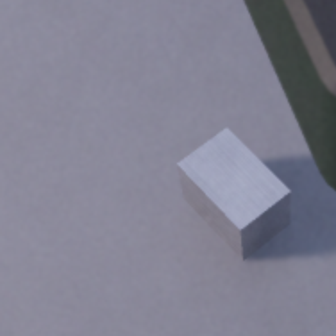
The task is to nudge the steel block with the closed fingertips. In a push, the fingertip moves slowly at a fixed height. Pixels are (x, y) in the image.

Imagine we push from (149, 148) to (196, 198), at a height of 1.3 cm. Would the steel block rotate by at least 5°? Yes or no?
Yes
